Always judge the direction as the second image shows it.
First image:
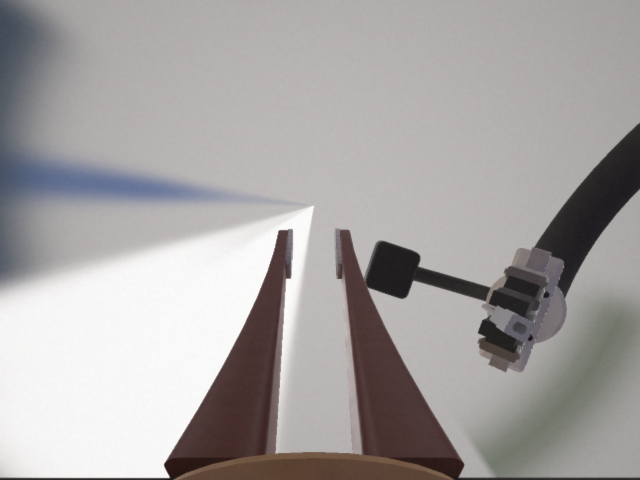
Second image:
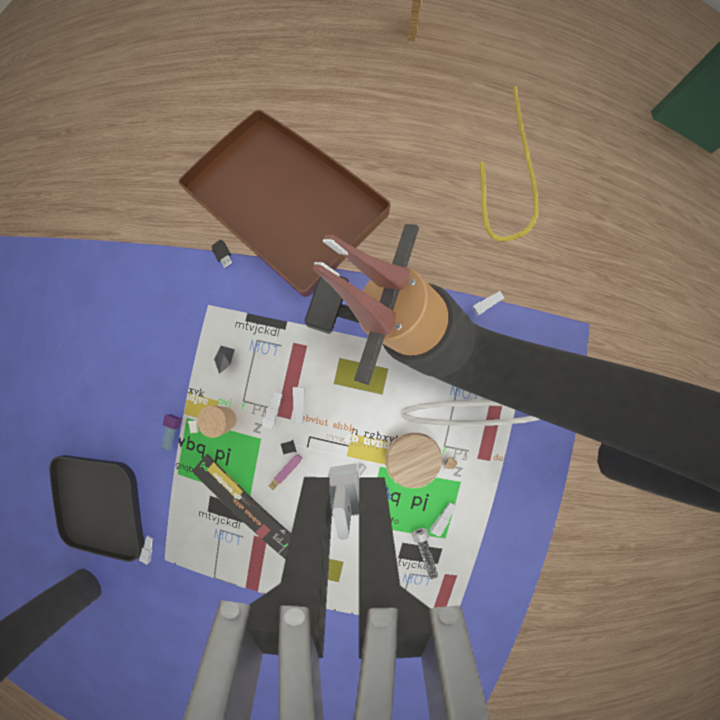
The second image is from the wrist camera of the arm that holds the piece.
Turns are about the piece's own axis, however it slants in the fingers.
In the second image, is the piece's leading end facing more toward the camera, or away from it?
away
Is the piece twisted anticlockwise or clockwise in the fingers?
anticlockwise
